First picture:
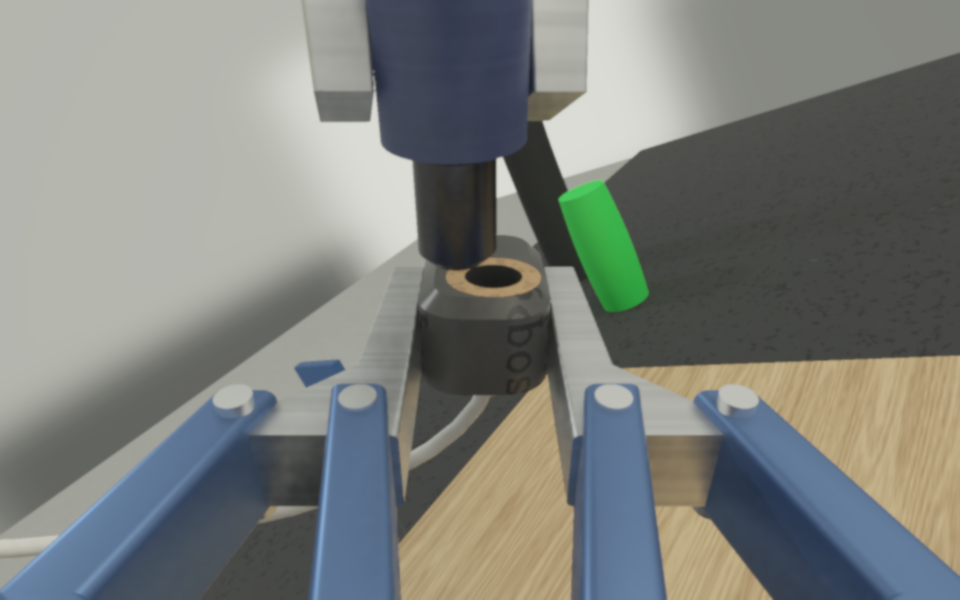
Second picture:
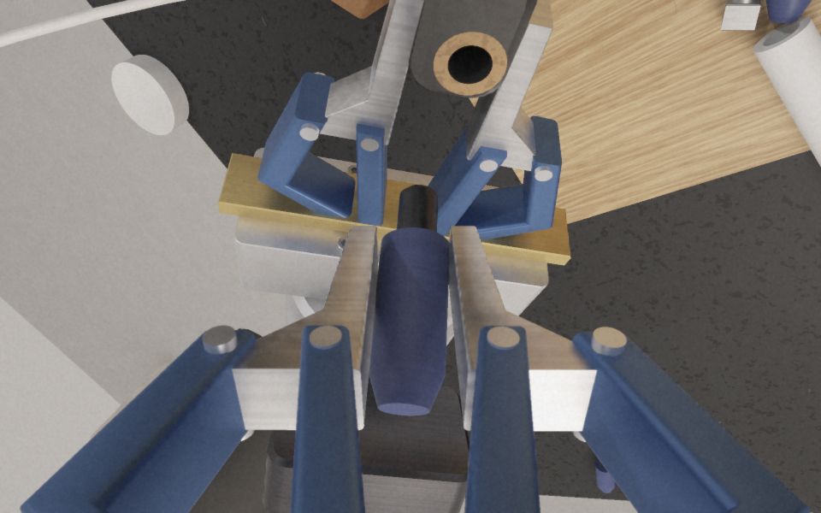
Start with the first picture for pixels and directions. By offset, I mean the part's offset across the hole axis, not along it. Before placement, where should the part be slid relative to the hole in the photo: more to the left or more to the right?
It should be slid more to the right.
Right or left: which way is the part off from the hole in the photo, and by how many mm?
Left, 4.8 mm
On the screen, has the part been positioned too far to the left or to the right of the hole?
It has been positioned too far to the left.
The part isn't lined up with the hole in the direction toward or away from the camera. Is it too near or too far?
Too near
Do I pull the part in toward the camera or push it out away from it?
Push it out away from the camera, 25.6 mm.
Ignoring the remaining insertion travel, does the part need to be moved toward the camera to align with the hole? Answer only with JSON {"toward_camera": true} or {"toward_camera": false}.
{"toward_camera": false}
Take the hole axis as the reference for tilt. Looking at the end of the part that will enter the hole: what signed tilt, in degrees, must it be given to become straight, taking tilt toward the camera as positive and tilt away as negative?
7°
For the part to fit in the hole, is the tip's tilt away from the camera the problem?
Yes
